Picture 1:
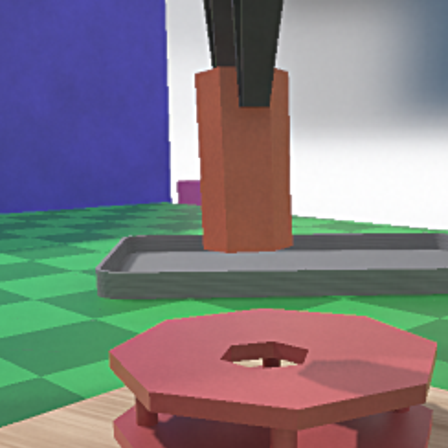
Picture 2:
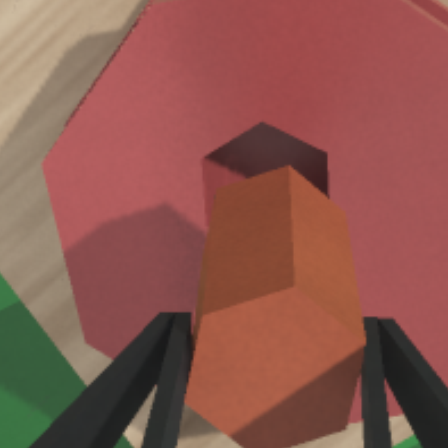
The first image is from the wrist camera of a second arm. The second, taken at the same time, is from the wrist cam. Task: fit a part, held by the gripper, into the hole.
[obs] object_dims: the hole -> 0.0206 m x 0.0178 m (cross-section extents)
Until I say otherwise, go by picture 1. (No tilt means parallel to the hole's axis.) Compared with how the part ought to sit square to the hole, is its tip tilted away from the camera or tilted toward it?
Toward it

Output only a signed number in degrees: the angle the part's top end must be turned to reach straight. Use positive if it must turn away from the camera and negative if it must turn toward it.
-2

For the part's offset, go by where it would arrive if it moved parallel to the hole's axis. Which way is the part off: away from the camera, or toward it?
away

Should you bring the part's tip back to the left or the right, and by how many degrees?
The left, 2°

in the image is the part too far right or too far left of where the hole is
too far left

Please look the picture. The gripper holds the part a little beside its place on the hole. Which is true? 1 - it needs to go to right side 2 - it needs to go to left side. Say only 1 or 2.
1
